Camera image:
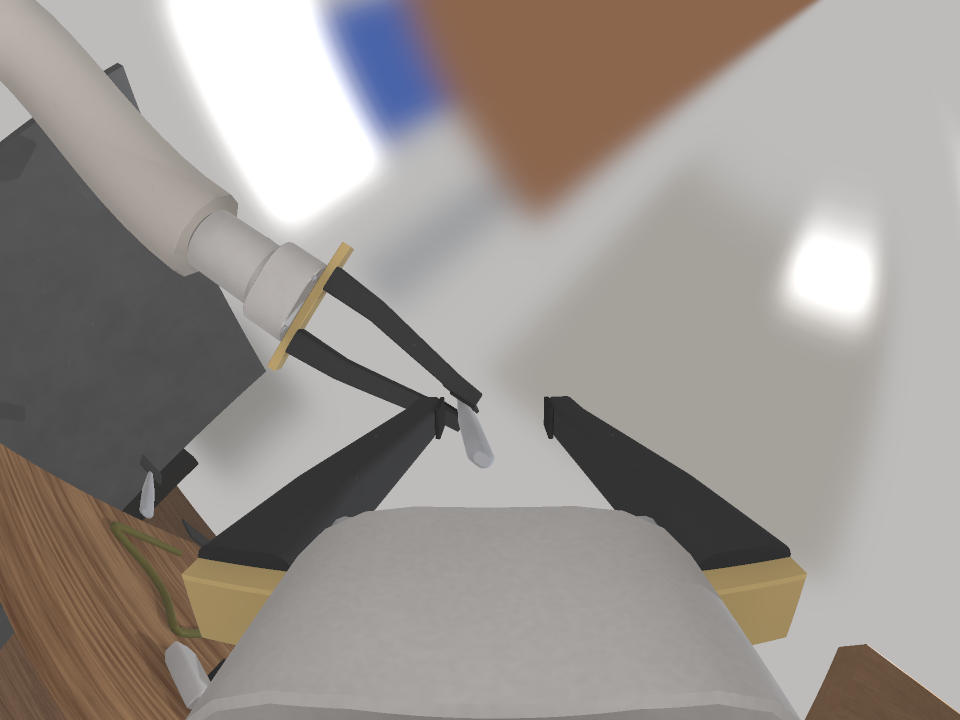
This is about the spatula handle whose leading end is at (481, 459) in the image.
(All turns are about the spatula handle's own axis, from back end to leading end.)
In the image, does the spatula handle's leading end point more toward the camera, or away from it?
Toward

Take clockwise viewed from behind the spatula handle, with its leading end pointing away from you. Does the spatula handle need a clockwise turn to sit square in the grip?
Yes
